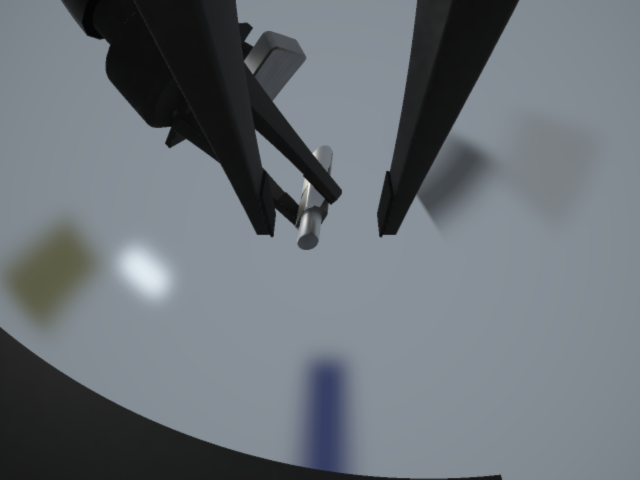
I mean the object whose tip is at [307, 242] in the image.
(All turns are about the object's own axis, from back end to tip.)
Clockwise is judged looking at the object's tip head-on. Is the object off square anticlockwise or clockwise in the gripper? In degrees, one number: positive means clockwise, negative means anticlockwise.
-18
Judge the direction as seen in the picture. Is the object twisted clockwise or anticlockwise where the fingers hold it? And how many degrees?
18° anticlockwise
